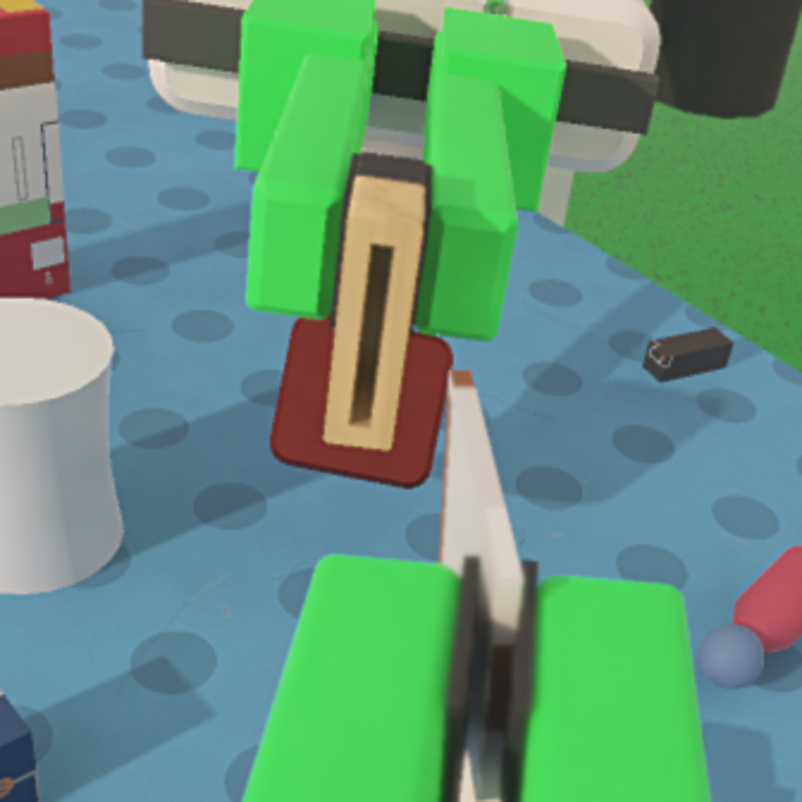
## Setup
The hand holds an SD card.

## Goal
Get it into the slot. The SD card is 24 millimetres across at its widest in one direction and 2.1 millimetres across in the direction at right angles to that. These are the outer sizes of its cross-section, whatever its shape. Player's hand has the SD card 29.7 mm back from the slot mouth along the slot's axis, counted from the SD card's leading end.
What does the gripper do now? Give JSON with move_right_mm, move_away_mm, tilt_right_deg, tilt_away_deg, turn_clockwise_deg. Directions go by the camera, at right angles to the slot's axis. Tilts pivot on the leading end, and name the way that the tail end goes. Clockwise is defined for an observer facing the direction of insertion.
{"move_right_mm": -9.9, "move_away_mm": 0.4, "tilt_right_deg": -6, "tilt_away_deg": -2, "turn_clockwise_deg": 6}
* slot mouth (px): [370, 339]
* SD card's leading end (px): [453, 473]
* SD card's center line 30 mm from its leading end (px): [494, 683]
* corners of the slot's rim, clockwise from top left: [370, 242], [395, 246], [370, 428], [348, 425]
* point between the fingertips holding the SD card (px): [493, 647]
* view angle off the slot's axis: 26°
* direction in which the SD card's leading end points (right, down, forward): [-0.11, -0.56, 0.82]
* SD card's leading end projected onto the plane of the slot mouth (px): [451, 341]
